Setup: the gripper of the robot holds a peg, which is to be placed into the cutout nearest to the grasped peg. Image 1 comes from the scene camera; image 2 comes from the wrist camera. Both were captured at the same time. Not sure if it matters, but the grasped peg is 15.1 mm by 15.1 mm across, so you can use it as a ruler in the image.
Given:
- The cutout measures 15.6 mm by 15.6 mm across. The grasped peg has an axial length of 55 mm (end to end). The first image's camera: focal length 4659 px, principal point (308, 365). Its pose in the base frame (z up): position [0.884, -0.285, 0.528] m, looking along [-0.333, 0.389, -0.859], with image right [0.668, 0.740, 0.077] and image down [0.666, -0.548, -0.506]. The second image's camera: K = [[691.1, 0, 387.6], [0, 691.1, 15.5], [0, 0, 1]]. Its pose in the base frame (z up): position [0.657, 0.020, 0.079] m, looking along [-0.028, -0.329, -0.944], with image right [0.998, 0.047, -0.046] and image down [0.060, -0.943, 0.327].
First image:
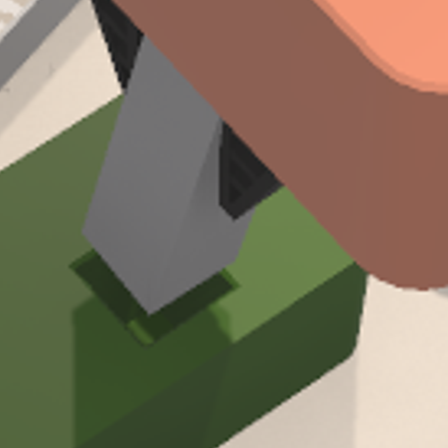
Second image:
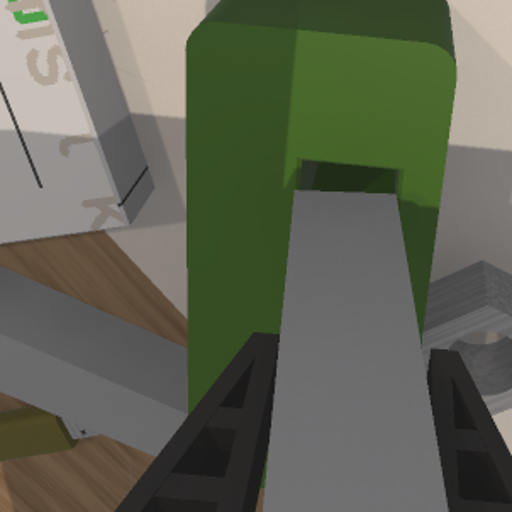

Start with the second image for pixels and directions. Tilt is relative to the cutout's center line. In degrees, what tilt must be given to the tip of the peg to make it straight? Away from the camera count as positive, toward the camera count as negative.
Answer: -4°

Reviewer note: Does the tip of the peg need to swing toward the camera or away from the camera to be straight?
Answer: The tip needs to swing 4° toward the camera.

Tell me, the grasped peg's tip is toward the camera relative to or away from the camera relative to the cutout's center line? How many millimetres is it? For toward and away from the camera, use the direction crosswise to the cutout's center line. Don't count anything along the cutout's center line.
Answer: 0 mm

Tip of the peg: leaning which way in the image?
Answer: Left

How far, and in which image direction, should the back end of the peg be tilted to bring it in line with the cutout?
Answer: 7° to the left
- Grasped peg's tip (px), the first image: (158, 246)
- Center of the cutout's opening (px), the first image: (154, 275)
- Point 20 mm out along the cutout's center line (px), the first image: (161, 197)
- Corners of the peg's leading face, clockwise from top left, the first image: (81, 232), (167, 179), (235, 260), (149, 315)
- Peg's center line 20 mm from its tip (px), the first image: (183, 175)
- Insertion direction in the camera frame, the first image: [-0.08, 0.51, 0.86]
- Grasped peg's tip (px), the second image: (342, 236)
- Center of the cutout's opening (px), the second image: (346, 208)
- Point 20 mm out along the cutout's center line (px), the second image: (331, 297)
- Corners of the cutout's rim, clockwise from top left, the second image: (301, 162), (399, 172), (390, 253), (296, 244)
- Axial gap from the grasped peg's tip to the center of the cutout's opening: 7 mm
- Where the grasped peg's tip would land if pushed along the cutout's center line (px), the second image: (347, 207)
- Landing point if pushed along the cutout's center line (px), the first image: (156, 274)
